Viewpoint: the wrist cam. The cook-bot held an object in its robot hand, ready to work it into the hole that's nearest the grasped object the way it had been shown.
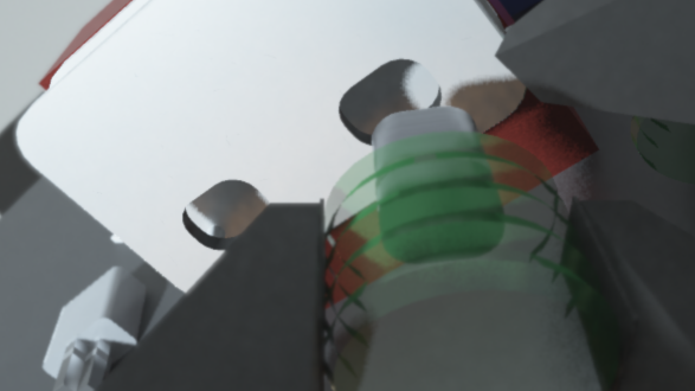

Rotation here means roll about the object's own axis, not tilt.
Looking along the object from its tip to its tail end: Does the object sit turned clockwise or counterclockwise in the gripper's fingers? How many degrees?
Clockwise, 8°
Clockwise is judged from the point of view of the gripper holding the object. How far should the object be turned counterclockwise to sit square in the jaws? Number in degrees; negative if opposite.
-8
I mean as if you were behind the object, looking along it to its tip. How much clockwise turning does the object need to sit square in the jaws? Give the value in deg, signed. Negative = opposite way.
8
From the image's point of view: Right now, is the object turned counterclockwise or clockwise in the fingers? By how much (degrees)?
Counterclockwise, 8°
